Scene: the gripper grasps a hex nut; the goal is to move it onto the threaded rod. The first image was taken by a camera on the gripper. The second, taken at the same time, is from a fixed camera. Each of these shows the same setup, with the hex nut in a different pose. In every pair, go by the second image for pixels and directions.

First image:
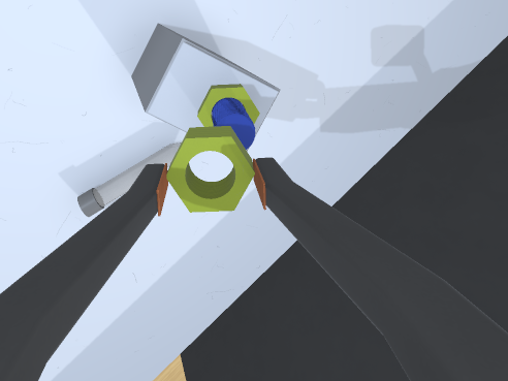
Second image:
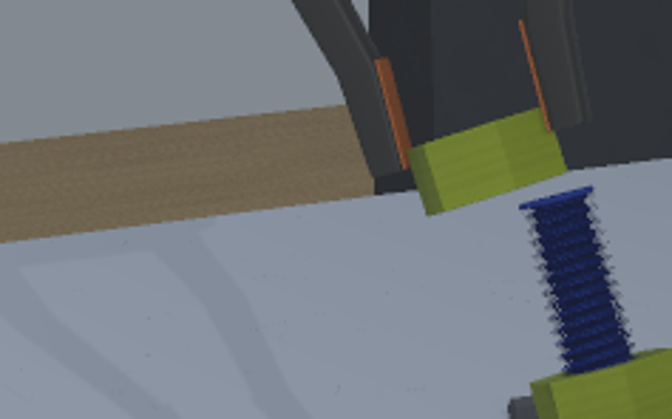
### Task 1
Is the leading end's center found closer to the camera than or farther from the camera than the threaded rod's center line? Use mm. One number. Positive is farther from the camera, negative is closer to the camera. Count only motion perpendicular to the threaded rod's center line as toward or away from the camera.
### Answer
-7.7
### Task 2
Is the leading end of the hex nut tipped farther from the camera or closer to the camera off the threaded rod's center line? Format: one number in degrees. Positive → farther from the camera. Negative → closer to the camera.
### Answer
1
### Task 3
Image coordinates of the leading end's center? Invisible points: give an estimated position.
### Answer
[496, 194]
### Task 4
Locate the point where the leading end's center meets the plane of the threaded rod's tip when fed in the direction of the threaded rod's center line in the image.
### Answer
[500, 209]

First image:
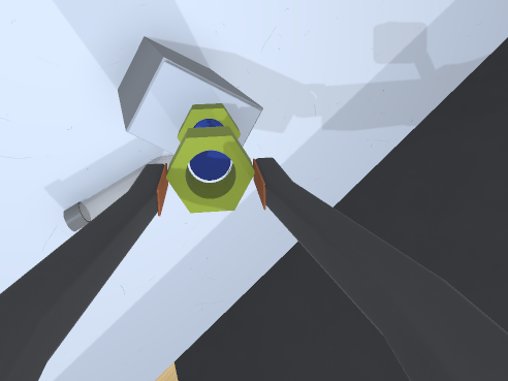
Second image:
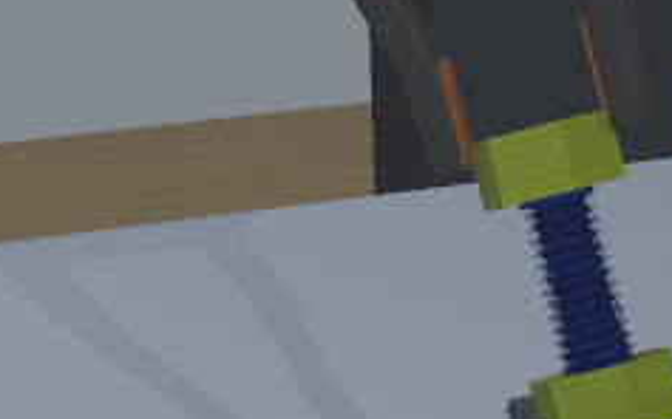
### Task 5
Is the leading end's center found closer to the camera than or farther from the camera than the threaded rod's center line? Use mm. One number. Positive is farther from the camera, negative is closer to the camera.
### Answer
0.0
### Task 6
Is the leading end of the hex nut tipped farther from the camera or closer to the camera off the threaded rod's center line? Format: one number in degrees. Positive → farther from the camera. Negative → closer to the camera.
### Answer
0
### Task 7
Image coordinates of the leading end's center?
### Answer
[555, 194]
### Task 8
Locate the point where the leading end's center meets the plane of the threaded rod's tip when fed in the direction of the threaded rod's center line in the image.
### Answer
[555, 194]

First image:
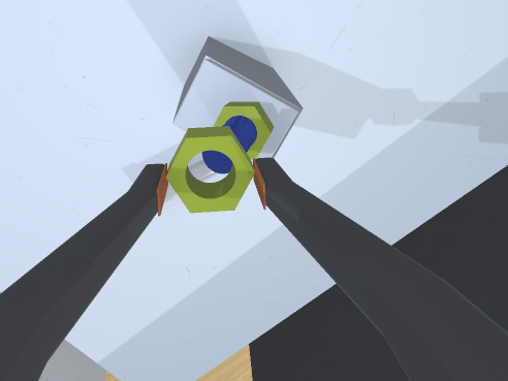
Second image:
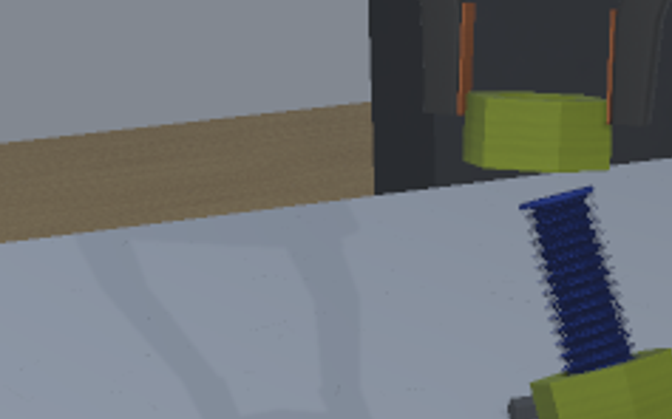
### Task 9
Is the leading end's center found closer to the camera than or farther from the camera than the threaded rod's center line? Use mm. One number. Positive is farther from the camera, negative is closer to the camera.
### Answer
0.2
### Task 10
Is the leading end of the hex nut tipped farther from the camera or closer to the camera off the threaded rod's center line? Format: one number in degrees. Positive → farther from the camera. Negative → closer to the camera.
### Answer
5
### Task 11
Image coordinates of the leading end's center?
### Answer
[535, 165]
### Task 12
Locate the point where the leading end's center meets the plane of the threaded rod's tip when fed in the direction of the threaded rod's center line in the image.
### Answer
[544, 197]
